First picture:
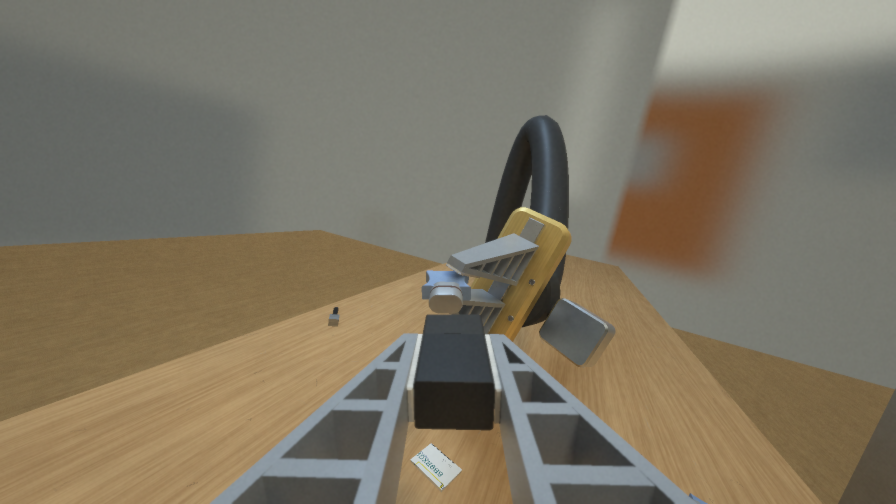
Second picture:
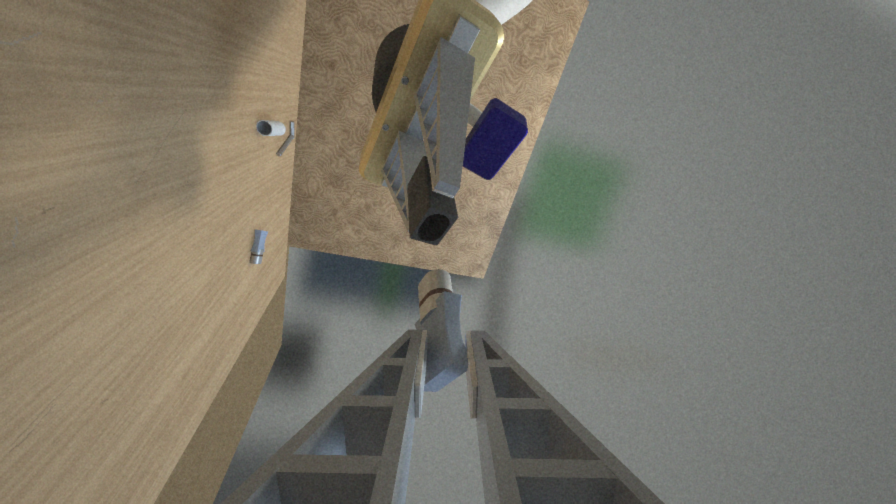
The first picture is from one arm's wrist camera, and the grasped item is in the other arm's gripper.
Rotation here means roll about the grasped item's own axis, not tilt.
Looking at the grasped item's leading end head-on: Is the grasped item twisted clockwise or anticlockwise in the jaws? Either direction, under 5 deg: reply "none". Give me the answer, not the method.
Anticlockwise
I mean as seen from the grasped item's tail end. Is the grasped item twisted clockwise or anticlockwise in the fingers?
Clockwise
